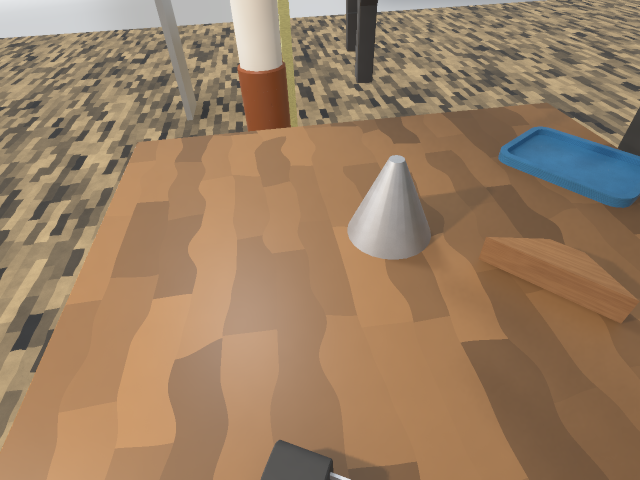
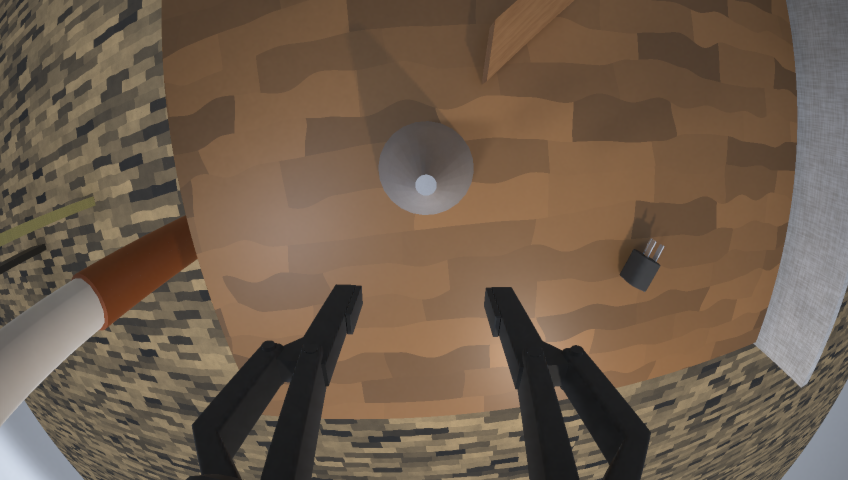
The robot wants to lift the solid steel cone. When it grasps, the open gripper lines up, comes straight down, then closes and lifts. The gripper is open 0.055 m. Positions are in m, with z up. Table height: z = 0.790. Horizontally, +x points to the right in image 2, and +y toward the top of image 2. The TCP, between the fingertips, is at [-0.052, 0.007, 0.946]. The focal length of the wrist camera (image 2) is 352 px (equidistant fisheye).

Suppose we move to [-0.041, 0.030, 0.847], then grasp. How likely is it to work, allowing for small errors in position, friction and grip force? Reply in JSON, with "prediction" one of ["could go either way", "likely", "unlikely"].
{"prediction": "unlikely"}
